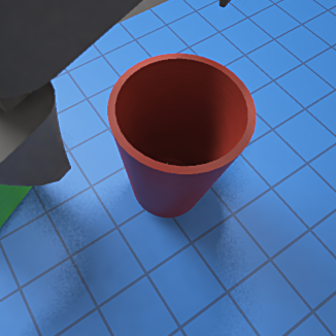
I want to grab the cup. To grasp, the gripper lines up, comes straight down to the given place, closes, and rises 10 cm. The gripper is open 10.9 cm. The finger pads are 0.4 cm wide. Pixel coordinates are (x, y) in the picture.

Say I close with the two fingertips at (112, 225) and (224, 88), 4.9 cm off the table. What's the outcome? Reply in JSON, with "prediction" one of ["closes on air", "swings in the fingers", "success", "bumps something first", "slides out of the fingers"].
{"prediction": "success"}
